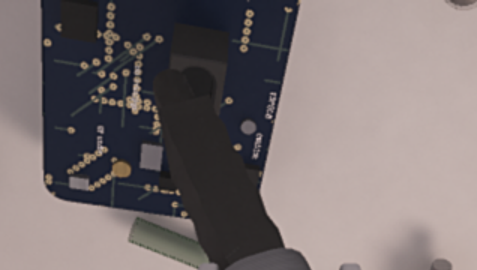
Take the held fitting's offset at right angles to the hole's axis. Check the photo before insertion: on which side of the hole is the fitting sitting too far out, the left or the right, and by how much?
The left, 5 mm
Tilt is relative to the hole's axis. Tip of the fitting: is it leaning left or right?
Left.
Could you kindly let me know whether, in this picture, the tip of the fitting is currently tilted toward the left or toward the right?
The tip is tilted toward the left.
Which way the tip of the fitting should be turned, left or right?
It should be turned to the right.
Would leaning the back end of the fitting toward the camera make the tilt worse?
No
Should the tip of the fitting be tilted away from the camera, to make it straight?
Yes
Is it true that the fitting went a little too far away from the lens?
No
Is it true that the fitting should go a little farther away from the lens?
Yes
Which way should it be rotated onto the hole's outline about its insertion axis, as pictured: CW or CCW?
CW
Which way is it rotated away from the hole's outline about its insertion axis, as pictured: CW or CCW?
CCW
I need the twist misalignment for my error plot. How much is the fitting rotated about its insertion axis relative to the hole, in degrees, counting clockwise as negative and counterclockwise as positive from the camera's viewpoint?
15°
